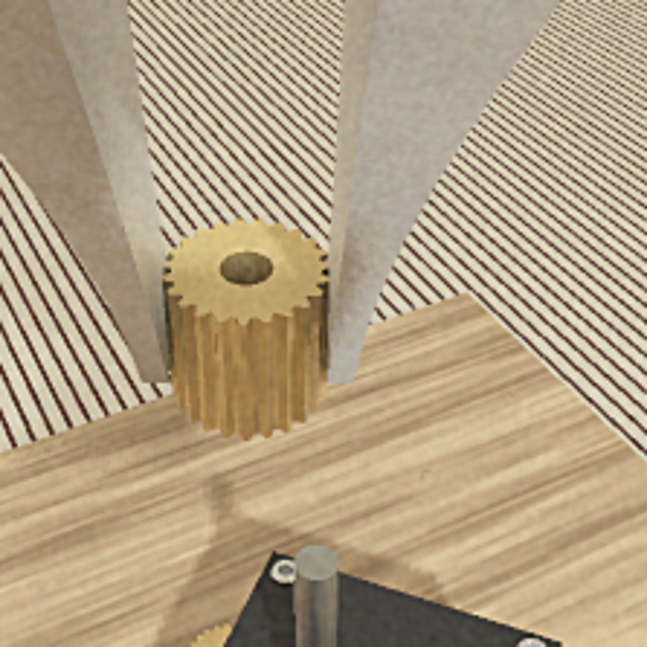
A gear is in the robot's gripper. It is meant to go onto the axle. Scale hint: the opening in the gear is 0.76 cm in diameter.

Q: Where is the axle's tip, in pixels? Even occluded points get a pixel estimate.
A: (316, 562)
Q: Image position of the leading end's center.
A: (249, 383)
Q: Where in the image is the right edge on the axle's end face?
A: (338, 561)
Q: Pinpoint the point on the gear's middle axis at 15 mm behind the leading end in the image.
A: (247, 309)
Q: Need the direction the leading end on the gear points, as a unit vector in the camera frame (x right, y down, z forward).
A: [0.00, 0.75, 0.67]
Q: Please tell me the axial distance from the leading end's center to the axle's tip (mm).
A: 30.2
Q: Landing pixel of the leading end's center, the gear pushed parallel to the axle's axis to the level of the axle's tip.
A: (256, 514)
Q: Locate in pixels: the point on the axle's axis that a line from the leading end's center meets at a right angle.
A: (316, 430)
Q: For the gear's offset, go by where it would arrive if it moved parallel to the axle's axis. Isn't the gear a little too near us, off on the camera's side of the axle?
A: No
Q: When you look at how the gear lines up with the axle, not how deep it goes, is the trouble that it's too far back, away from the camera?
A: Yes
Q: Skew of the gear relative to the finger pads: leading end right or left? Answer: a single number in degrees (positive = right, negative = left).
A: 0.0
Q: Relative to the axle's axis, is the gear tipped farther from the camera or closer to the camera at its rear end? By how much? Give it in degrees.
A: 2.2 degrees closer
